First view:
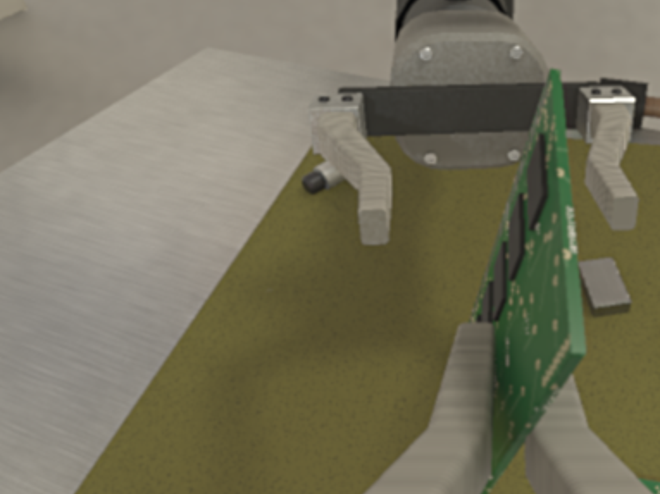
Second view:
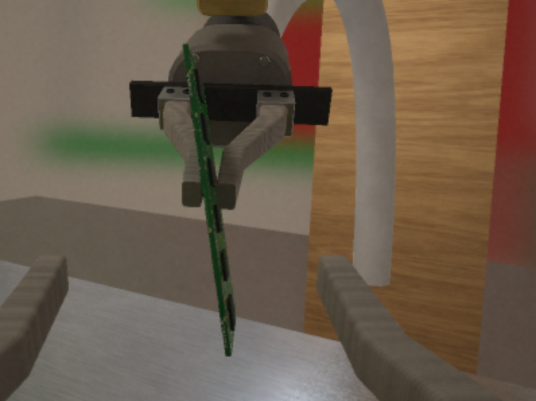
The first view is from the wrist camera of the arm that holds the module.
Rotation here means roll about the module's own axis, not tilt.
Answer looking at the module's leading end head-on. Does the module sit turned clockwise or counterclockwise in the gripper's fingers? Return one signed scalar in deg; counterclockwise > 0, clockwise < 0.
12
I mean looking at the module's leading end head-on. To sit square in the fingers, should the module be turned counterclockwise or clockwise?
Clockwise
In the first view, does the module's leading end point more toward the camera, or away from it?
Away
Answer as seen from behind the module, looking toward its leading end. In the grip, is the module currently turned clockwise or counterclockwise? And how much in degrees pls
Clockwise, 12 deg
